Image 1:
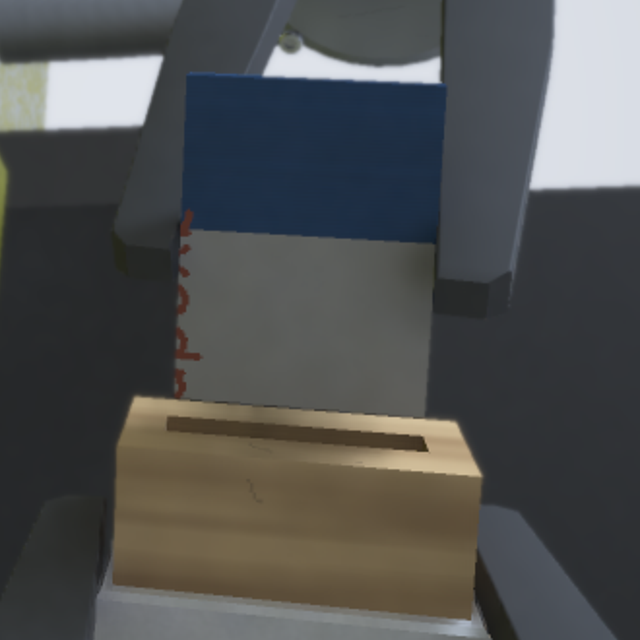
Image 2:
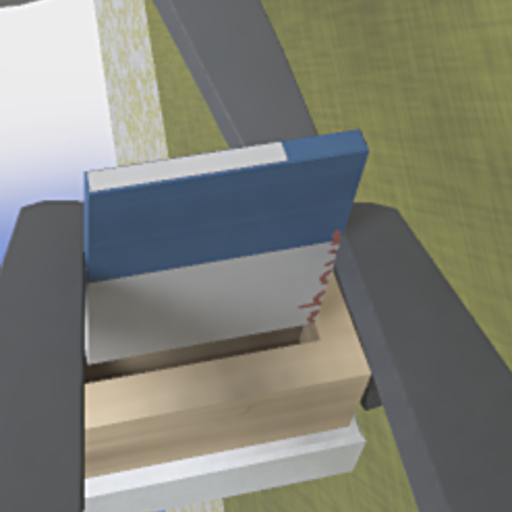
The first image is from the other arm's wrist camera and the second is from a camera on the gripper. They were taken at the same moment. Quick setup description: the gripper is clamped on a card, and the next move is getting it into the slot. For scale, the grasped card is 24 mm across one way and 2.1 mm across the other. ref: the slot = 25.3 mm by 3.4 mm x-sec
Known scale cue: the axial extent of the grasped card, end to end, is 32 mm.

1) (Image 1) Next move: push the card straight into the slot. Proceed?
Yes. It's lined up and straight, so push it straight in.

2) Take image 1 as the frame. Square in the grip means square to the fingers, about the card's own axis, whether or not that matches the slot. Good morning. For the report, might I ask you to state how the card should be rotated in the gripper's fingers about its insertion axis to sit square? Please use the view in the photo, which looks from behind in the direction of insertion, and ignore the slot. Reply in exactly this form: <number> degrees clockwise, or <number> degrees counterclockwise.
9.9 degrees clockwise
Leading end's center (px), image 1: [297, 404]
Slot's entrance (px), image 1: [293, 433]
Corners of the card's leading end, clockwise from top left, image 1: [176, 391], [420, 410], [424, 419], [174, 399]
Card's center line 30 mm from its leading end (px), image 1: [313, 99]
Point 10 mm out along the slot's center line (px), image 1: [299, 334]
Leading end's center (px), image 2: [200, 333]
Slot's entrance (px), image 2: [200, 344]
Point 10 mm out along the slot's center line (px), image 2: [207, 299]
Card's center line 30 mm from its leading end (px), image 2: [226, 173]
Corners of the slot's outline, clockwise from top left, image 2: [78, 348], [309, 307], [320, 340], [84, 384]
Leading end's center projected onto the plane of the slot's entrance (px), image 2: [198, 345]
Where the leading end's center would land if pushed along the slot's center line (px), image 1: [295, 433]

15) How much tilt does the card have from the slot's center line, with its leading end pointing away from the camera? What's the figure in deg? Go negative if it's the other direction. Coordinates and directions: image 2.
0.0
